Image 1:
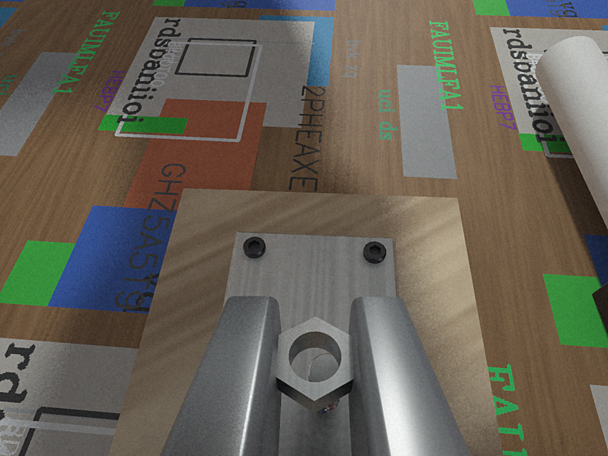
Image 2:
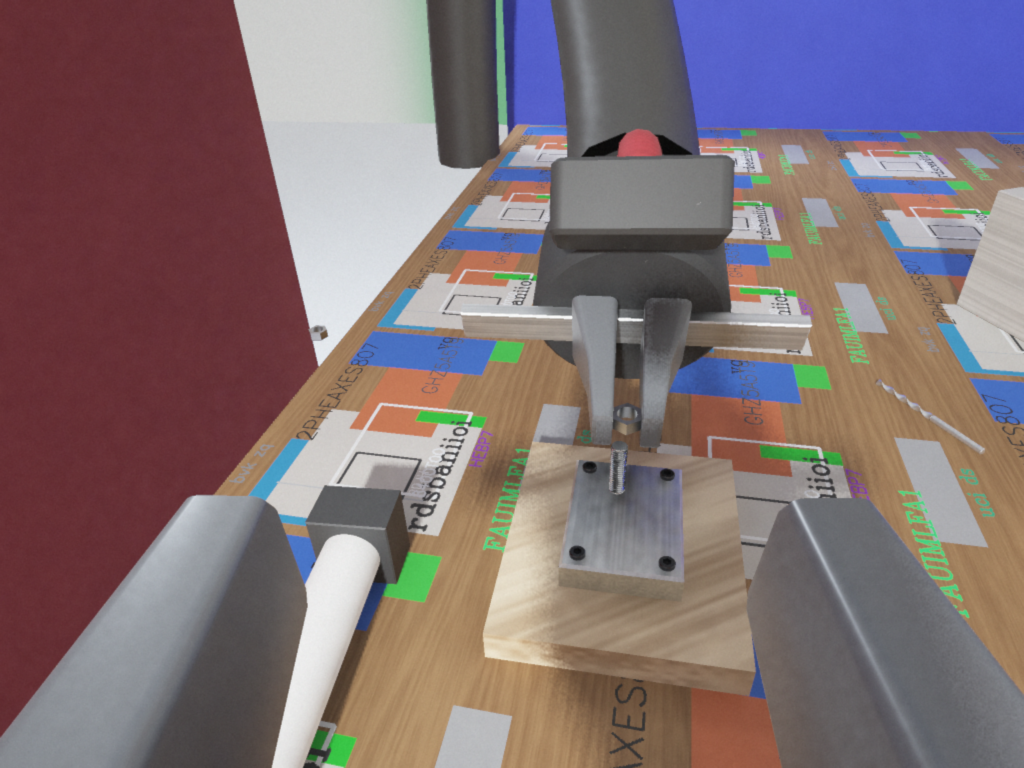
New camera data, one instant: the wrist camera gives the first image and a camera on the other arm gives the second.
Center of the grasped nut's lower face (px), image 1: (314, 371)
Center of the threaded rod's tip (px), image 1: (327, 371)
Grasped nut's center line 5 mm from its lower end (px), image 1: (315, 356)
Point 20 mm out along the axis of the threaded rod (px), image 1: (331, 327)
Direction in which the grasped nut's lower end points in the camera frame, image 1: [0.01, 0.65, 0.76]
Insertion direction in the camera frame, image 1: [0.02, 0.54, 0.84]
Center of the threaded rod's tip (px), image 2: (619, 445)
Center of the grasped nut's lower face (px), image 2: (626, 424)
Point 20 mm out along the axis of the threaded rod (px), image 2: (622, 399)
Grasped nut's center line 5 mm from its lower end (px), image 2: (627, 413)
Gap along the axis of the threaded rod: 8 mm
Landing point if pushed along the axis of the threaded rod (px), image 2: (625, 442)
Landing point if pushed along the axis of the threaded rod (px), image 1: (314, 384)
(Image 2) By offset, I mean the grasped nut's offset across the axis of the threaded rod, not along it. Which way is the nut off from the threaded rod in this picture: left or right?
right
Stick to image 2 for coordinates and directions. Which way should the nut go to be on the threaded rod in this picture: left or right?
left
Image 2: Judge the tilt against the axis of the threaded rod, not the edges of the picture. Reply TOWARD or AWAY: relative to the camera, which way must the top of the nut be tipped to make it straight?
AWAY
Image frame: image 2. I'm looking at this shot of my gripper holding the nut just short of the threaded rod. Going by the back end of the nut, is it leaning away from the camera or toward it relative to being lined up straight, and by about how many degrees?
Toward the camera, 7°
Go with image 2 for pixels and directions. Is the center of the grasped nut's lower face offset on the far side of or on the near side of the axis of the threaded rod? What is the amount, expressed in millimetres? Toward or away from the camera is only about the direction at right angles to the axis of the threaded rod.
2 mm to the far side
